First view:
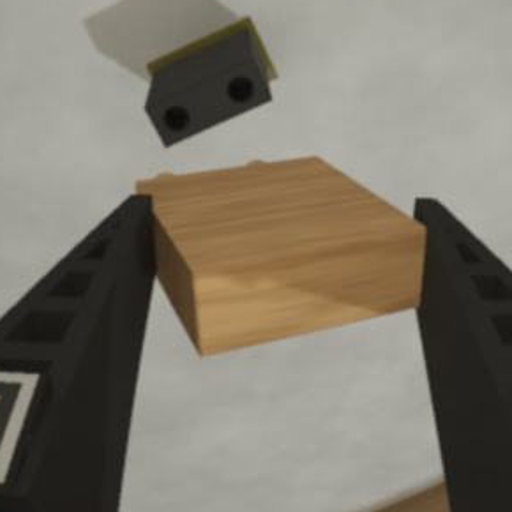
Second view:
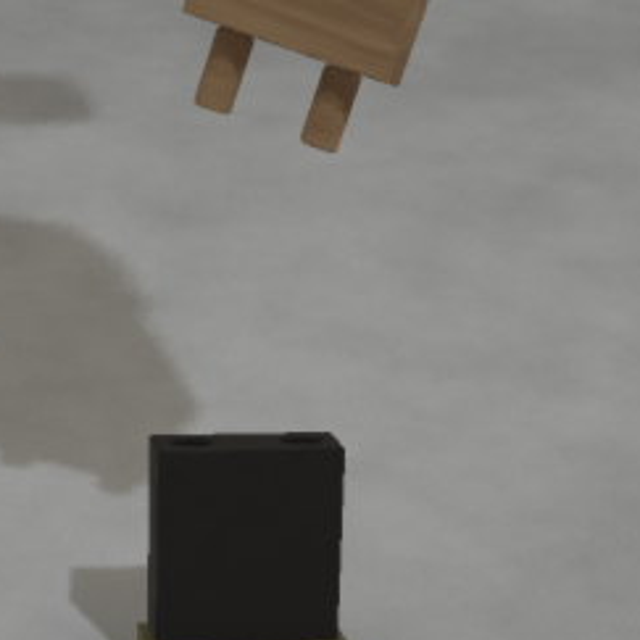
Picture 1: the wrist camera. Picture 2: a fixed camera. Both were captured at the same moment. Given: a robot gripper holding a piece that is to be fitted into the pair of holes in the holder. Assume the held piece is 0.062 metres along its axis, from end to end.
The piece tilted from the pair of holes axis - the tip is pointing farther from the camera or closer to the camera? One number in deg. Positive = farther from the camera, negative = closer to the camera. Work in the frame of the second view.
-2

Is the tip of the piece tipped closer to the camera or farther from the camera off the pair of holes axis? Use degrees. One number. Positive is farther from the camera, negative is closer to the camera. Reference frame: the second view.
-2

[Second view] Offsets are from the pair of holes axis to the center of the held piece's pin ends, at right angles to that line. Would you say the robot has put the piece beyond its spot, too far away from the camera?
Yes

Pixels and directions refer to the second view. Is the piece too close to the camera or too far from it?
Too far

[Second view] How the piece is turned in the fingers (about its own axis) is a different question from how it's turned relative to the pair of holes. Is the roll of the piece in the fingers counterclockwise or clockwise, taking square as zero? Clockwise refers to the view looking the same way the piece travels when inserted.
counterclockwise

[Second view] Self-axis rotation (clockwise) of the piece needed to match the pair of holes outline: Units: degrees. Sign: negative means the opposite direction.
-24
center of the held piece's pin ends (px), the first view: [210, 180]
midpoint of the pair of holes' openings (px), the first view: [208, 104]
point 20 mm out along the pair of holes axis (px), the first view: [207, 128]
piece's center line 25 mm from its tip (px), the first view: [244, 216]
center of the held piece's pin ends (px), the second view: [263, 128]
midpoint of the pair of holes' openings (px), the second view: [246, 440]
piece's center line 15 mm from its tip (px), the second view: [290, 49]
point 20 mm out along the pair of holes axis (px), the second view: [248, 338]
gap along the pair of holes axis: 59 mm
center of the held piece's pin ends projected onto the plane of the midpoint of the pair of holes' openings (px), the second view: [255, 438]
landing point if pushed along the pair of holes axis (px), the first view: [212, 97]
